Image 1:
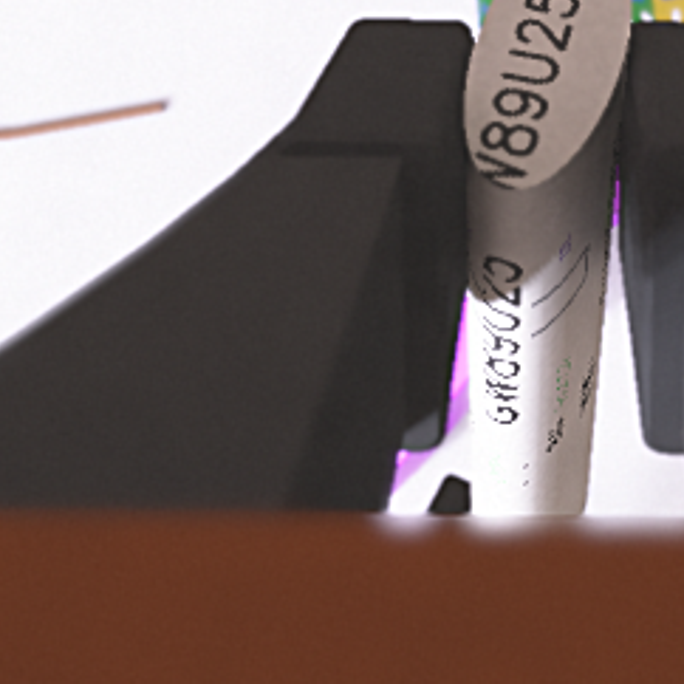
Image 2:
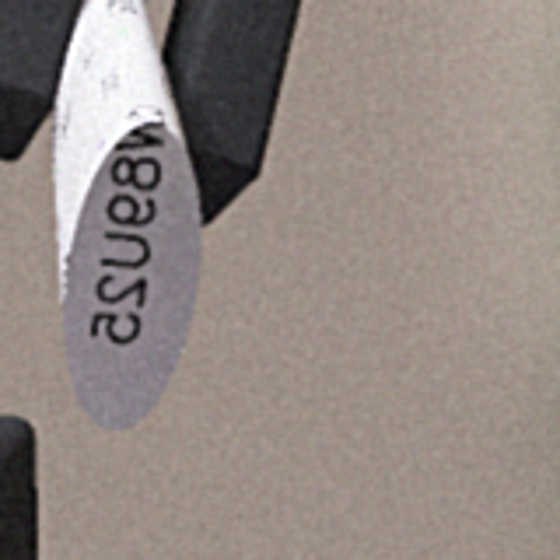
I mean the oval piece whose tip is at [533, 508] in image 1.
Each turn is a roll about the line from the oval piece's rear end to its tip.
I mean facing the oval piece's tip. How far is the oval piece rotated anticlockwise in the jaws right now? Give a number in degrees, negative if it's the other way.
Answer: 13
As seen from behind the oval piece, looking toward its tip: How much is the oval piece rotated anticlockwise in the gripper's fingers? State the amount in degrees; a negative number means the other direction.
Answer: -13
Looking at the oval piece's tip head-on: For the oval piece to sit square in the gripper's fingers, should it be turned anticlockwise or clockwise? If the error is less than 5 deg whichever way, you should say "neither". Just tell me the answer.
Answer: clockwise
